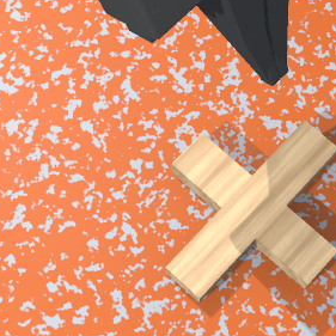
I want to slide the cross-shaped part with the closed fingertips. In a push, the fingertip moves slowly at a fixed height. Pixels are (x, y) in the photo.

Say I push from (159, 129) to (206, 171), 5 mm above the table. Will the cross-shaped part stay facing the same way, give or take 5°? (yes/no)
yes
